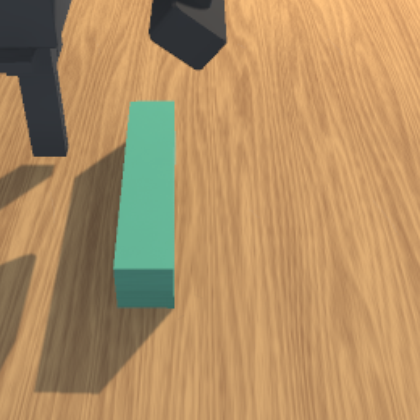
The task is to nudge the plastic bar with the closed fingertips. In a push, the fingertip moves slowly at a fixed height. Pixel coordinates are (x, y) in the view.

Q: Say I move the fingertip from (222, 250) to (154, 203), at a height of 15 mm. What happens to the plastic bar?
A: It slides, and turns clockwise by about 15° (seen from above).
